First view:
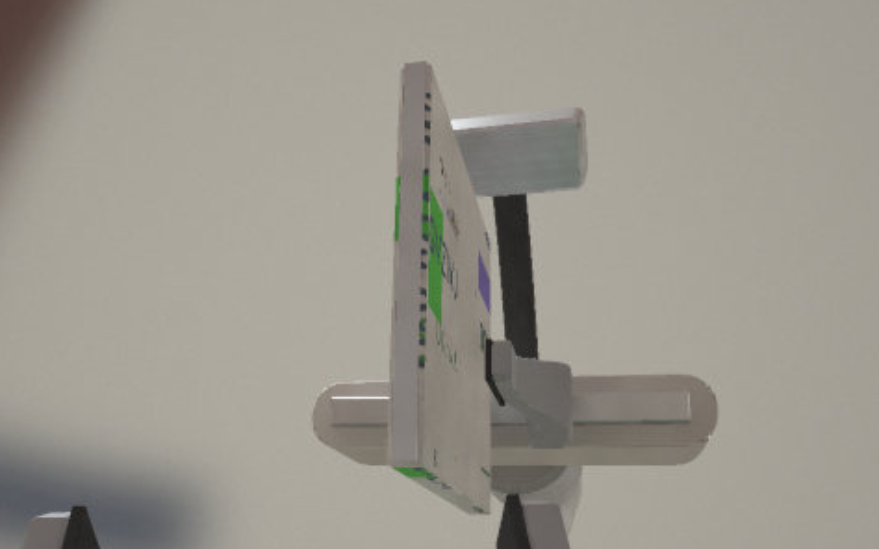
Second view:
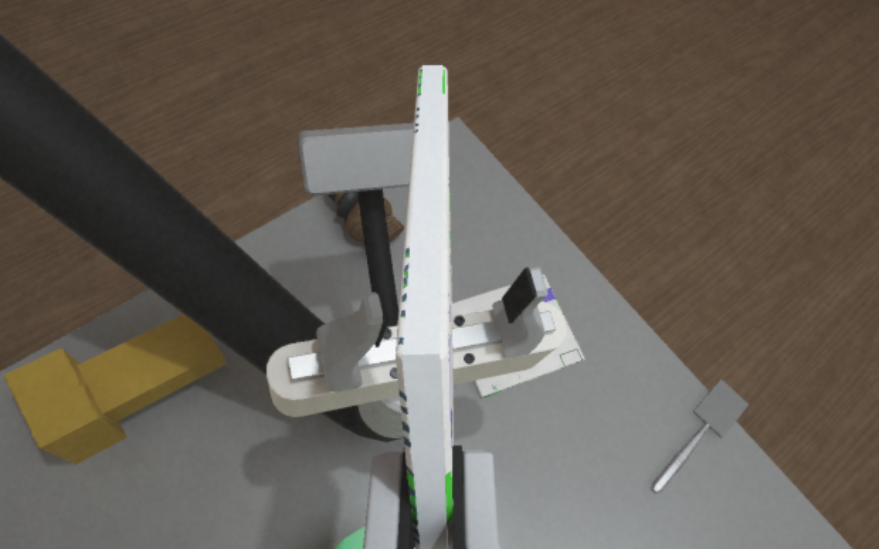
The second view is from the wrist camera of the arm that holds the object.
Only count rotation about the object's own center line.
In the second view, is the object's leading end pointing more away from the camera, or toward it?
away
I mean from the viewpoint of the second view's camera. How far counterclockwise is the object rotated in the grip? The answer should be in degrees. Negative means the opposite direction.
0.0
